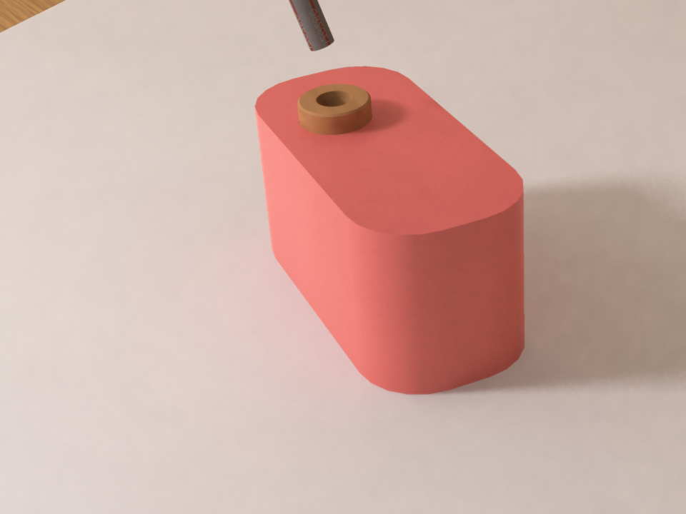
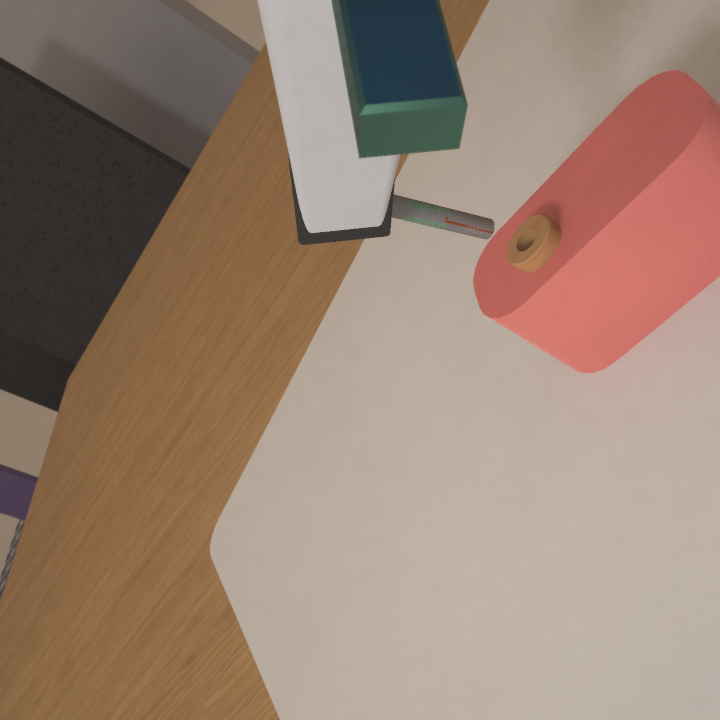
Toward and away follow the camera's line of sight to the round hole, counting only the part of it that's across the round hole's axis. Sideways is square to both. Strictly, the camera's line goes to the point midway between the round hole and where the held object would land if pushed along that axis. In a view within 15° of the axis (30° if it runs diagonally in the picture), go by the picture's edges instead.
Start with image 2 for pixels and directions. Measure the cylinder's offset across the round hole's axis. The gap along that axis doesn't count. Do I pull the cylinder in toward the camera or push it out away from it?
Pull it in toward the camera, 0.8 mm.

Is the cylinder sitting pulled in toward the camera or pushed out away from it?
Pushed out away from the camera, 0.8 mm.

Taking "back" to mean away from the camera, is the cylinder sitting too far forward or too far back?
too far back

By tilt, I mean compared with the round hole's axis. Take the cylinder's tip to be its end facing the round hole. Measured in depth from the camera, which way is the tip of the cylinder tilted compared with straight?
Away from the camera

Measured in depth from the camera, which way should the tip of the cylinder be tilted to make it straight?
Toward the camera

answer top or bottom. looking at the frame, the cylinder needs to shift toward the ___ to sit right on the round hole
top

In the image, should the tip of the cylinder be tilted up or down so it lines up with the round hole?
down
